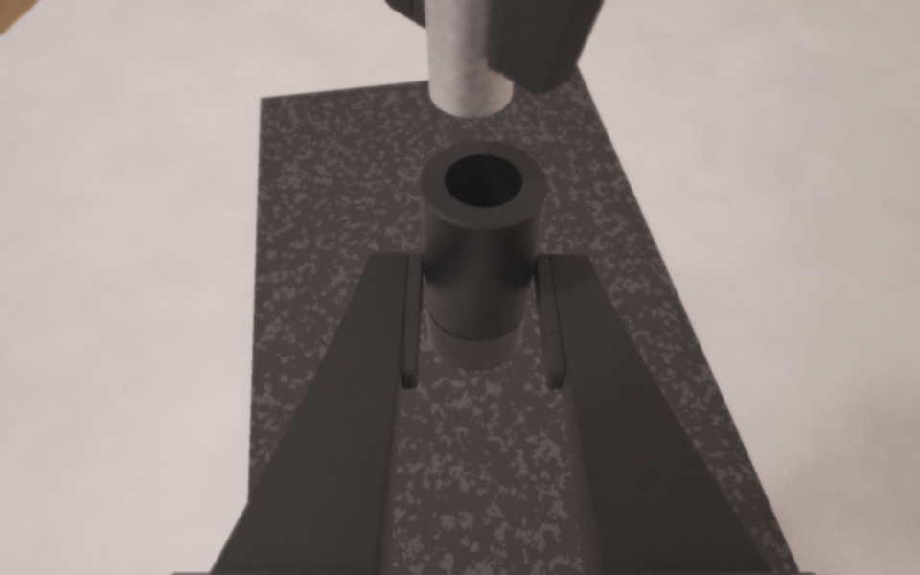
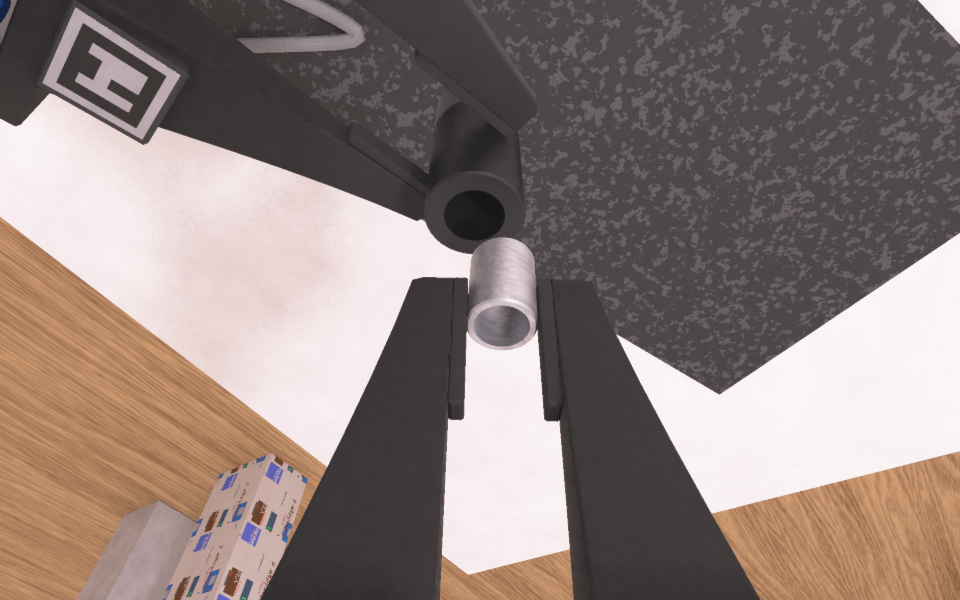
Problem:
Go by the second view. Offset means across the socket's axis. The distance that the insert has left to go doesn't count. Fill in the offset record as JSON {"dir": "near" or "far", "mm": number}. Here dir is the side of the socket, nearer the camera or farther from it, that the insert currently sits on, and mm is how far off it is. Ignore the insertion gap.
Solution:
{"dir": "far", "mm": 2}
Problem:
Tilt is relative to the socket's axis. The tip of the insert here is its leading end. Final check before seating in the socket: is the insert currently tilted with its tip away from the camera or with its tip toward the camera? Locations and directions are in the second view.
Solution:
It is tilted with its tip 3° away from the camera.
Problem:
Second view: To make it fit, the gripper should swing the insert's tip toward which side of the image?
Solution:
Left
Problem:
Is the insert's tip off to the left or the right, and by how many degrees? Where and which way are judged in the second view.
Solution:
The right, 2°
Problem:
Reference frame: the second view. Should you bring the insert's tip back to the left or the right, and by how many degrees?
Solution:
The left, 2°
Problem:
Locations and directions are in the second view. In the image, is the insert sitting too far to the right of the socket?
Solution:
Yes
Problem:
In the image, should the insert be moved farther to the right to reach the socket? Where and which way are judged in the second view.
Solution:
No
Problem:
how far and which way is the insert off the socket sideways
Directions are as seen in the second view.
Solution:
5 mm right
